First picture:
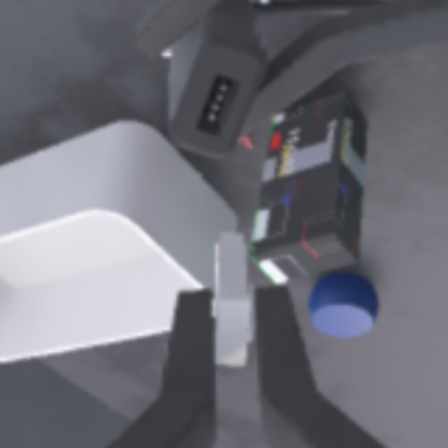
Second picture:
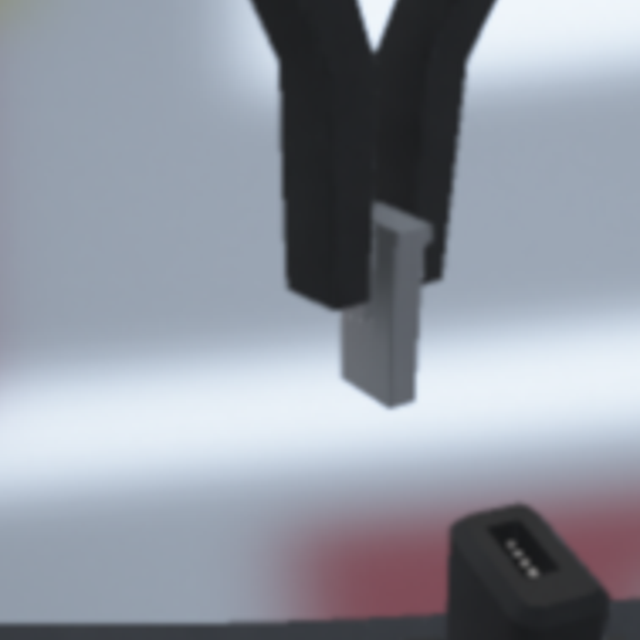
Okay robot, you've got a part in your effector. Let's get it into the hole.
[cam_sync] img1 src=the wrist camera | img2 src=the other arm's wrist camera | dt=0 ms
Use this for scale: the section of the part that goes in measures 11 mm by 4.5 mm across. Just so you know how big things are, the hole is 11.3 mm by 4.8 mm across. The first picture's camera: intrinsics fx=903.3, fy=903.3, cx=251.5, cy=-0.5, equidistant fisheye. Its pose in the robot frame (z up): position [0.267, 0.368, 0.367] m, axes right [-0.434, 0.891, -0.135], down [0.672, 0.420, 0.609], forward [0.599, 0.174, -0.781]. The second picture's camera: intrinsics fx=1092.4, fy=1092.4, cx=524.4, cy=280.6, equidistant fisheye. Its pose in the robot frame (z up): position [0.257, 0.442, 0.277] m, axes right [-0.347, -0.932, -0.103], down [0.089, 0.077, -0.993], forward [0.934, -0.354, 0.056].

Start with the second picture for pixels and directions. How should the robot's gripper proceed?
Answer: Turn the part 16.9° clockwise, as seen from its tail end. Shift the part 18.8 mm right and 17.0 mm towards the camera. Then push it straight in.
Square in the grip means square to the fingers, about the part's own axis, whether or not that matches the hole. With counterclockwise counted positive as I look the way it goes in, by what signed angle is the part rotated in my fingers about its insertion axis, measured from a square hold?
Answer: -5.9°
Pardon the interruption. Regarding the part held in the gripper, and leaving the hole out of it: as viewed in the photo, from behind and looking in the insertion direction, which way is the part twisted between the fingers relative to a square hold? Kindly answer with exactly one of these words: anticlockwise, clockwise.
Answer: clockwise
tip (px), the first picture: [229, 258]
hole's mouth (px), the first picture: [218, 105]
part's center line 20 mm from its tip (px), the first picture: [231, 321]
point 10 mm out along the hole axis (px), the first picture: [220, 126]
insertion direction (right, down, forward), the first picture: [-0.08, -0.23, 0.97]
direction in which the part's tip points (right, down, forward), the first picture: [-0.04, -0.24, 0.97]
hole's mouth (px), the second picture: [522, 548]
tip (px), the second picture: [377, 391]
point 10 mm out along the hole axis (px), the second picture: [528, 478]
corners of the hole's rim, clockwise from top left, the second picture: [484, 526], [519, 519], [562, 570], [525, 579]
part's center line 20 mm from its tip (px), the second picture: [382, 243]
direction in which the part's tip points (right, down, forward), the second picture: [-0.08, 0.93, 0.34]
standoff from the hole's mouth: 11.5 mm
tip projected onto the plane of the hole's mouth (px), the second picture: [376, 466]
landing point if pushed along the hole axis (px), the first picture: [225, 229]
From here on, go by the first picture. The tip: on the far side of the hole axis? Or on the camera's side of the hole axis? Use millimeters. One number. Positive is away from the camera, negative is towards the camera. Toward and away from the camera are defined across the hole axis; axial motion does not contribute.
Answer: 25.3
